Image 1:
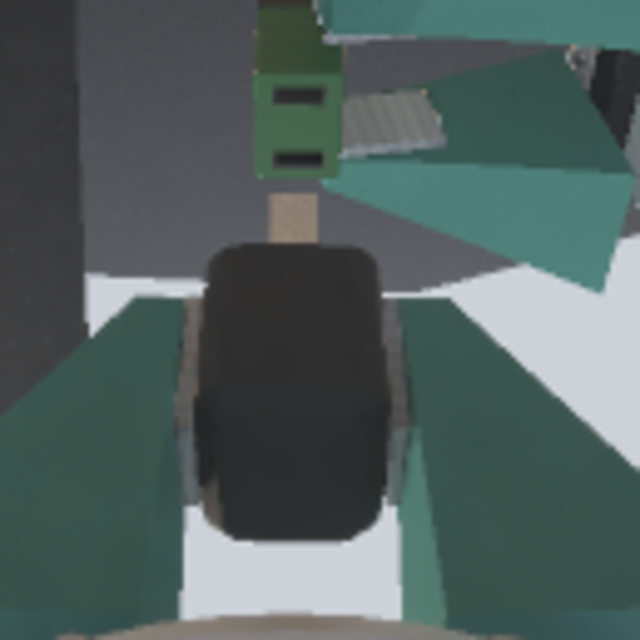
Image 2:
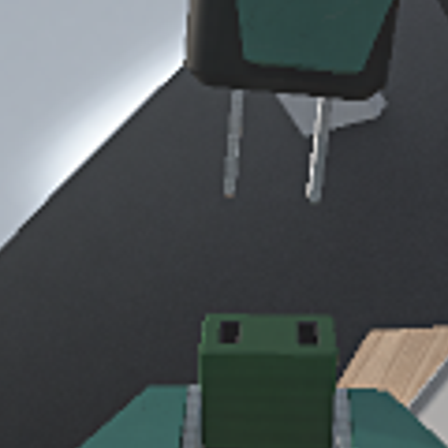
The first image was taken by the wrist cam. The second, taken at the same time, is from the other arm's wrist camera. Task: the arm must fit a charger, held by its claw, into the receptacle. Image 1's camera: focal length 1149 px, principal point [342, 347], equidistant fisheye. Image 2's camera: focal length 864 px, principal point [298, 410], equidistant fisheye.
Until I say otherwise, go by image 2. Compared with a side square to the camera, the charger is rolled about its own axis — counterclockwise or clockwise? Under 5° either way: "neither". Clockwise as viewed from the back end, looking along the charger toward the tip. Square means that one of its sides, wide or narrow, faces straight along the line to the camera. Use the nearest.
neither

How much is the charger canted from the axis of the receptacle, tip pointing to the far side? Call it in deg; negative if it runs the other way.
0

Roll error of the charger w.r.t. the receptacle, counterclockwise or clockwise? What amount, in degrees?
0°

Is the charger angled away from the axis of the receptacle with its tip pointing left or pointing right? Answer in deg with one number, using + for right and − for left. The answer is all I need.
-5

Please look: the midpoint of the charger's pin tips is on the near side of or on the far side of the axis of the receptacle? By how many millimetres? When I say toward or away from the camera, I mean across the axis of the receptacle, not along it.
Far side, 1 mm
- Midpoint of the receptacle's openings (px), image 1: [298, 128]
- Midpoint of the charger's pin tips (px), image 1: [293, 231]
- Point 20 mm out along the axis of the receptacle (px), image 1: [297, 215]
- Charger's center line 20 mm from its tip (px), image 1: [292, 329]
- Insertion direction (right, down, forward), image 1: [-0.02, -0.76, 0.65]
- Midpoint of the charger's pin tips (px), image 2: [271, 193]
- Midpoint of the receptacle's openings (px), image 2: [268, 332]
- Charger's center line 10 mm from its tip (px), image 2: [278, 130]
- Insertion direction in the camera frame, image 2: [-0.03, 0.84, 0.54]
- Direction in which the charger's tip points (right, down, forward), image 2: [-0.11, 0.84, 0.53]
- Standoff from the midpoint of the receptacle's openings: 23 mm
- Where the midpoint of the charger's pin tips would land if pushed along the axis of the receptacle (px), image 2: [268, 330]
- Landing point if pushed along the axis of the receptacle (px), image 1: [295, 128]

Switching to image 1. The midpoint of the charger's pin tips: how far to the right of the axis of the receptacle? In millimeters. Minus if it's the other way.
-1

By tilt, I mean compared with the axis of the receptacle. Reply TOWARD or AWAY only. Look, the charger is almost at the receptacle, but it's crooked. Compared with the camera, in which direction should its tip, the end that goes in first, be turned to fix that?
TOWARD

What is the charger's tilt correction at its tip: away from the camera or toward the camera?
The tip needs 5° toward the camera.
